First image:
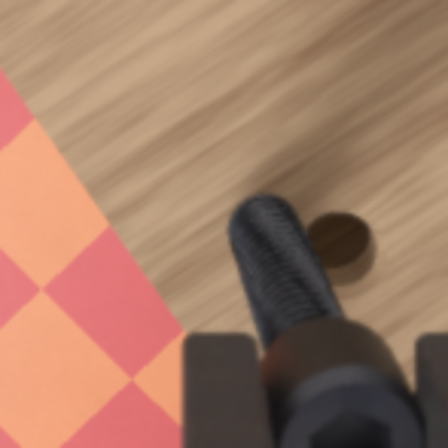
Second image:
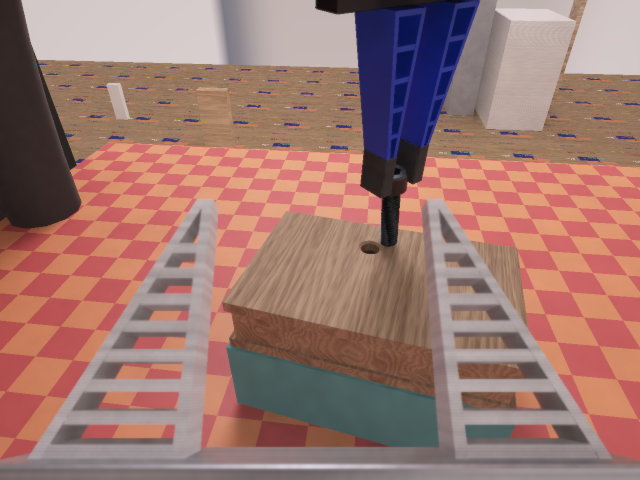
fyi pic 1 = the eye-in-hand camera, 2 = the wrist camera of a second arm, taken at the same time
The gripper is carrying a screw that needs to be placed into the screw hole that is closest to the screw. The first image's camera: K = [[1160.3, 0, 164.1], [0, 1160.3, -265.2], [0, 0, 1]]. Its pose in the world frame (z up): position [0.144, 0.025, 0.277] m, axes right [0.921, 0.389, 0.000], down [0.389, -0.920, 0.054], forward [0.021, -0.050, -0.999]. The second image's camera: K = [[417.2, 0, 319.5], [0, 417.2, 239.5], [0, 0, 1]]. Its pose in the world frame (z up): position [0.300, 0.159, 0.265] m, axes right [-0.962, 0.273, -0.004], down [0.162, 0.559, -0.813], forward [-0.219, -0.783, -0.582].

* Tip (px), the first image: (263, 228)
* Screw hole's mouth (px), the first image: (339, 253)
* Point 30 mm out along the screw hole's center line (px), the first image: (373, 365)
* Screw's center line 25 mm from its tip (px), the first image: (295, 311)
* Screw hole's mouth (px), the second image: (370, 247)
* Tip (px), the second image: (388, 241)
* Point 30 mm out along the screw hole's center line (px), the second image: (373, 209)
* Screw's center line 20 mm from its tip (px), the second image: (389, 218)
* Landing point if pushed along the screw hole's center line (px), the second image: (388, 243)
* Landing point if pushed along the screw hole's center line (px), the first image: (262, 222)
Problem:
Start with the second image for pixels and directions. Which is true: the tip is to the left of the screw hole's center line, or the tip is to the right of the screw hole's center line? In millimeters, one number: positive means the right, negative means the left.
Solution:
12
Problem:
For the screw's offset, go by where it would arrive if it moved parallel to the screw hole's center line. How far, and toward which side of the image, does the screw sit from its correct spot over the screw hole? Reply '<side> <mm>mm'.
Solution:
right 12mm
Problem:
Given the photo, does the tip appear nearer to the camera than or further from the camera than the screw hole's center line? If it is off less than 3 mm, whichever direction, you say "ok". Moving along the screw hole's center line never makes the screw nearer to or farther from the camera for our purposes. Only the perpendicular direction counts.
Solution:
Further
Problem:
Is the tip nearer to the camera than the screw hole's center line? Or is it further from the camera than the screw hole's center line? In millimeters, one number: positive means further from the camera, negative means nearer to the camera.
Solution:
6
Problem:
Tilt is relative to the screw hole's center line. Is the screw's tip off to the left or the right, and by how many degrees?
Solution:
The right, 3°
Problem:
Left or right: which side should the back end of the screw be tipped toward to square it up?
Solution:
Right
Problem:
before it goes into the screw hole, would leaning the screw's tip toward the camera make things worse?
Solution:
no
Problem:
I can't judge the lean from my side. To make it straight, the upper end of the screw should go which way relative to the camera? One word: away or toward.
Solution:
away
